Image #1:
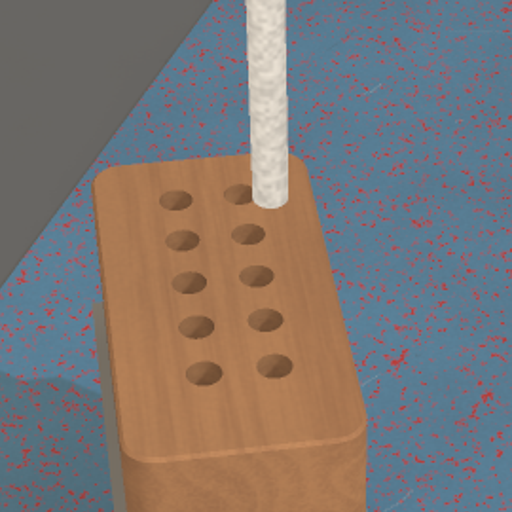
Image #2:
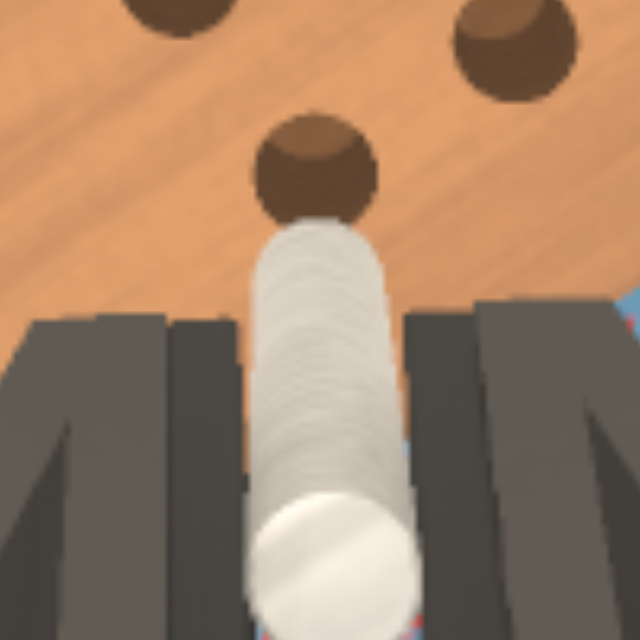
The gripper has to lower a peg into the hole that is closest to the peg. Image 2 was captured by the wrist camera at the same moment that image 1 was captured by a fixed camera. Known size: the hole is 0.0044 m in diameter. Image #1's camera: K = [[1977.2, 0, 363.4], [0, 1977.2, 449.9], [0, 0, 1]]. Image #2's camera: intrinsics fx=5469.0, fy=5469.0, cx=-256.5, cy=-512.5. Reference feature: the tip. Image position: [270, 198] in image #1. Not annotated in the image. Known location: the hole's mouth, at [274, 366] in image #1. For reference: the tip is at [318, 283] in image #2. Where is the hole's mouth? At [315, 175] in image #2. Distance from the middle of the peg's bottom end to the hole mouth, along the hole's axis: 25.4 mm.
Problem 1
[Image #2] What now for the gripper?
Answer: It's lined up and straight, so push it straight in.
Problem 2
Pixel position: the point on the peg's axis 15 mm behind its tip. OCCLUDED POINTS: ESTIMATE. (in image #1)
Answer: [267, 85]
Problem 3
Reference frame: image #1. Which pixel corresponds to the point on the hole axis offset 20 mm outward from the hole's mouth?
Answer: [271, 235]
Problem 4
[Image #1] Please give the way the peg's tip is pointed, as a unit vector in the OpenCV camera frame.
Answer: [-0.01, 0.71, 0.71]
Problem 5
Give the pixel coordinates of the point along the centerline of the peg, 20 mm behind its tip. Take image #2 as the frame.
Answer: [324, 391]
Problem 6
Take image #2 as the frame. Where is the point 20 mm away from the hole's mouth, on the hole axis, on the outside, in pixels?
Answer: [320, 254]
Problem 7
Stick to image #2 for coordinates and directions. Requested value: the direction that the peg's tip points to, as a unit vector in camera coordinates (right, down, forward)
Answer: [0.10, 0.00, 1.00]
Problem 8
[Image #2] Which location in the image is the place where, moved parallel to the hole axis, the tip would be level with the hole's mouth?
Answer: [312, 178]
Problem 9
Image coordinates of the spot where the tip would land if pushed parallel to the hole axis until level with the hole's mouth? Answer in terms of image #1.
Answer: [275, 366]
